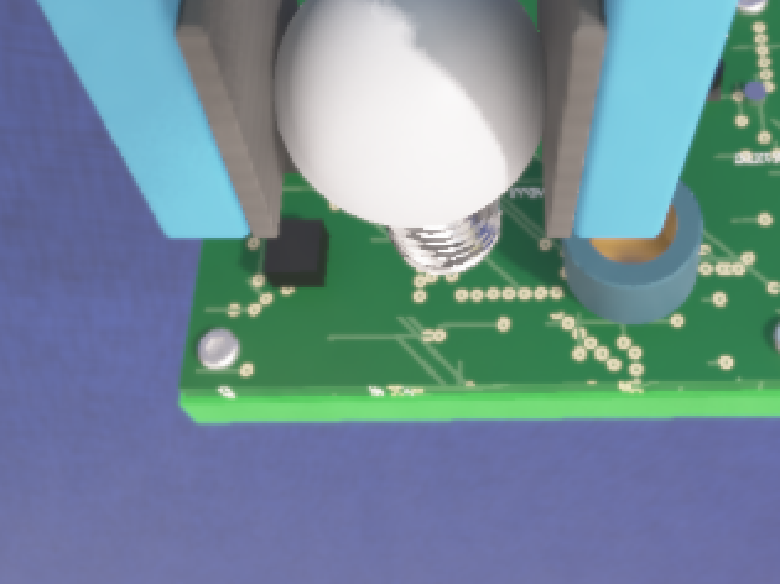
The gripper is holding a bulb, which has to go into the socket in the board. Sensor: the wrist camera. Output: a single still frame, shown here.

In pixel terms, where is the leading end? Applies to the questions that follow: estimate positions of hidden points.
[445, 224]
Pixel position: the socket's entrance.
[630, 221]
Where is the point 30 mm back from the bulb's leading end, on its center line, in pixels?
[406, 64]
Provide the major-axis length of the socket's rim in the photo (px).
93 px
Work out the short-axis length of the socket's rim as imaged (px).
82 px
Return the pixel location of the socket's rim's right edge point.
[676, 216]
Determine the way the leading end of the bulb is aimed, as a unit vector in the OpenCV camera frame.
[0.09, 0.55, 0.83]
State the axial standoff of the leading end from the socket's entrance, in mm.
36.9 mm
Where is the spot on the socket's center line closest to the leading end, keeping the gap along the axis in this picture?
[632, 73]
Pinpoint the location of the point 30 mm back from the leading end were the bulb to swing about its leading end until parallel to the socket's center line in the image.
[399, 64]
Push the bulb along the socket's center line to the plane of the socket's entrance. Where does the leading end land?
[481, 349]
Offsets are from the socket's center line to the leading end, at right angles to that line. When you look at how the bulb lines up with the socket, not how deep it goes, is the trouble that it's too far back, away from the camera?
No
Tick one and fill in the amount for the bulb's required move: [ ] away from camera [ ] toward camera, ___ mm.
Away from camera, 16.0 mm
